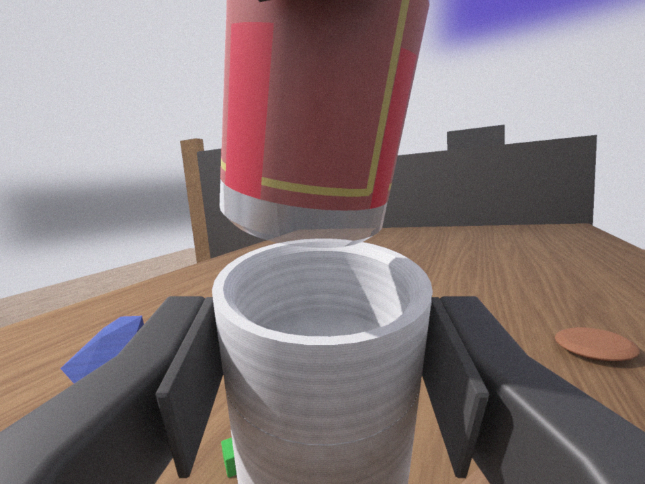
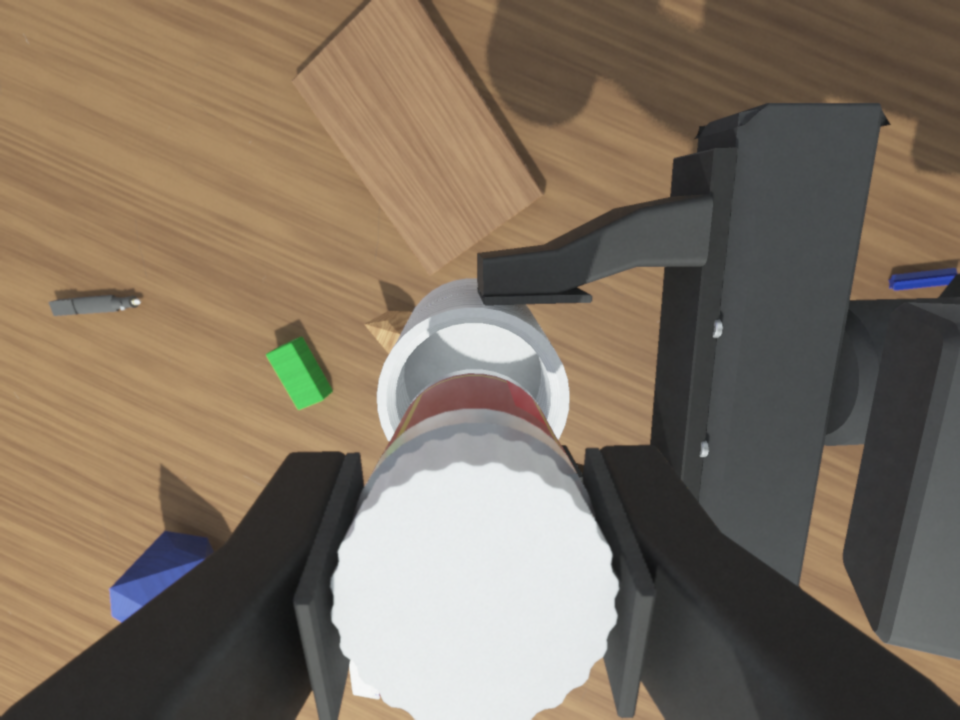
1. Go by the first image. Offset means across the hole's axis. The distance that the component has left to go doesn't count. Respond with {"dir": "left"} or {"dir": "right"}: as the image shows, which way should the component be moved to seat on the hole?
{"dir": "right"}
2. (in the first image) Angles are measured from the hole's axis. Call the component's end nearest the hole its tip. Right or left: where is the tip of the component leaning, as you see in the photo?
left
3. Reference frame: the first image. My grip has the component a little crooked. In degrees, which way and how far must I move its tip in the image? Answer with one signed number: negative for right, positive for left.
-8°
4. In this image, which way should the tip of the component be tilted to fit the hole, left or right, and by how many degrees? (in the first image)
Right, 8 degrees
